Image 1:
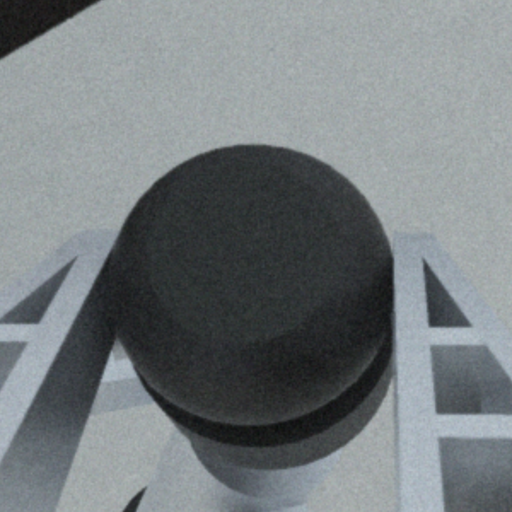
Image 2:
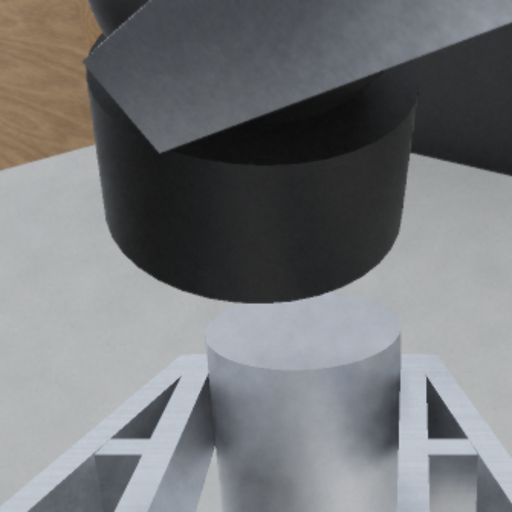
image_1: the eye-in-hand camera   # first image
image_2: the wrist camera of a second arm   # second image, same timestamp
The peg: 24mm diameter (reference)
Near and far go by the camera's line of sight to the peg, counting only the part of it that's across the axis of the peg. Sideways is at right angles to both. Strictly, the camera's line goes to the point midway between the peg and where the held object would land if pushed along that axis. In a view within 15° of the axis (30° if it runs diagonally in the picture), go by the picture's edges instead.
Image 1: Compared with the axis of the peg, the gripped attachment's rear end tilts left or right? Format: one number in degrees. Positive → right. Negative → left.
-11

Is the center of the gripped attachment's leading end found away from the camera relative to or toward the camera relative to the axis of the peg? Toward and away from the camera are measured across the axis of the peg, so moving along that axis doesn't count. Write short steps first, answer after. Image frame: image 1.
Image 1: leading end at [273, 347], peg at [267, 420]
Image 2: leading end at [256, 205], peg at [303, 327]
Let g be the gap along the axis, d the offset away from image 1's camera, and s the offset to the right in image 1
s ≈ -4.4 mm
In image 1 it looks 8.8 mm out along the axis: 0.44 g + 0.9 d + 0.03 s = 8.8
In image 2 it looks 14.2 mm out along the axis: 0.92 g + 0.3 d + 0.26 s = 14.2
Solving: g = 16.0 mm, d = 2.1 mm
Answer: Away

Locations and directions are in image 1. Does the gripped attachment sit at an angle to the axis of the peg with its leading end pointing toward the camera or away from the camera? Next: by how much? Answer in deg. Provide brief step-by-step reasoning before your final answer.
Leading end at [273, 347]
30 mm back along its center line: [252, 277]
If it were straight, that would be at [336, 233]
The difference has a component of 70.3 px toward the camera
At about 7.35 px/mm, that's 70.3 / 7.35 = 9.6 mm
Its rear end leans asin(9.6 / 30) = 19° that way, so its leading end points away from the camera
Answer: 19° away

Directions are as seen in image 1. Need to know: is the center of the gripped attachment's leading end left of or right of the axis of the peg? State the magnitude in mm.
4.4 mm left
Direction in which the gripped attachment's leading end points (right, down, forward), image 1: [-0.02, 0.33, 0.94]
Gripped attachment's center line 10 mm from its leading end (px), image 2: [256, 130]
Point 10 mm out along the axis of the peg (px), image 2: [299, 250]
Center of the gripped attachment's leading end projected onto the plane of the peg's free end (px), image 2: [265, 333]
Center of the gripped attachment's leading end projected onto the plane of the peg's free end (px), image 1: [247, 394]
